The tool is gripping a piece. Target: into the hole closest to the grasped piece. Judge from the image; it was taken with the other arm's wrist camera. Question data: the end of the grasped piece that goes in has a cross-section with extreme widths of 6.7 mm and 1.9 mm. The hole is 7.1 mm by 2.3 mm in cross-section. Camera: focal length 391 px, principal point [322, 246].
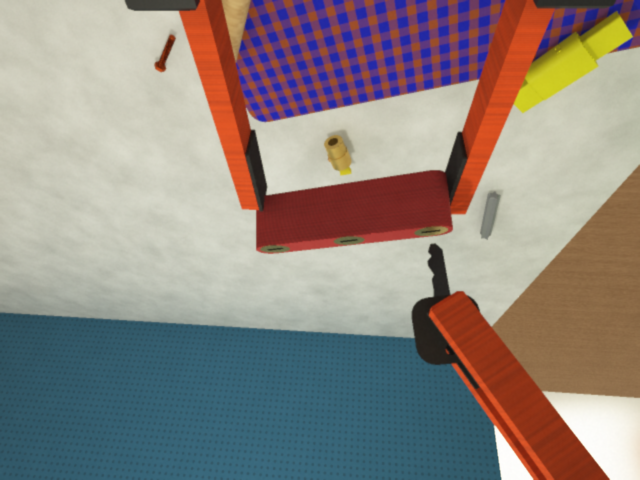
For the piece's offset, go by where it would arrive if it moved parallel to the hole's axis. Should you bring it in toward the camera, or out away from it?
In toward the camera
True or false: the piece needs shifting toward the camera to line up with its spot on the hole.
True
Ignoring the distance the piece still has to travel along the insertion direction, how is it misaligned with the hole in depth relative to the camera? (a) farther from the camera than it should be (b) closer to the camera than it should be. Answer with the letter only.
a
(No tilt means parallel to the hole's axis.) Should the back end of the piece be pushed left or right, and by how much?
Left, 3°
